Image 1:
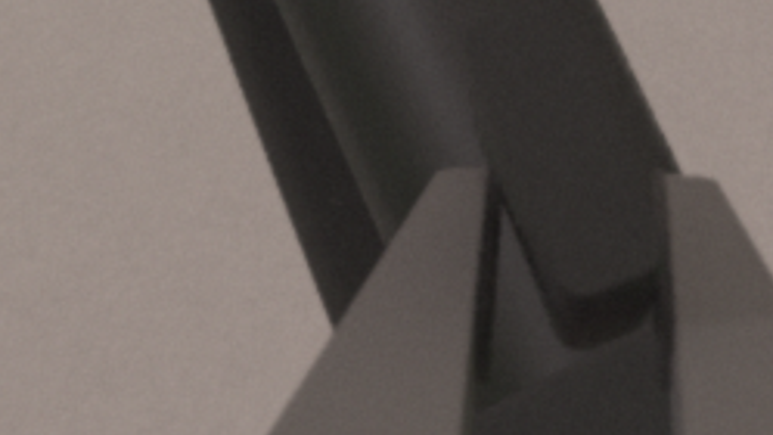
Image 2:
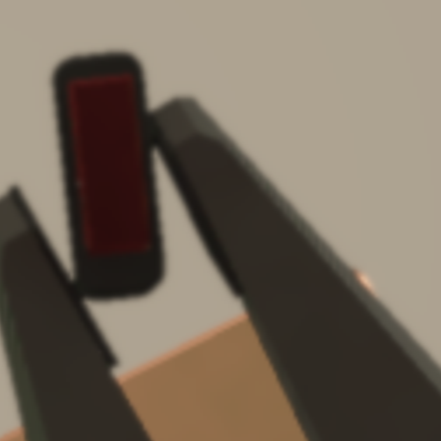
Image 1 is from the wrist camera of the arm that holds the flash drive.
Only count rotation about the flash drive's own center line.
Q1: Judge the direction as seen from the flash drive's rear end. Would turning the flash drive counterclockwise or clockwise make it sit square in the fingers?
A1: Clockwise
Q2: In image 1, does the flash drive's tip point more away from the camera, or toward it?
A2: Away
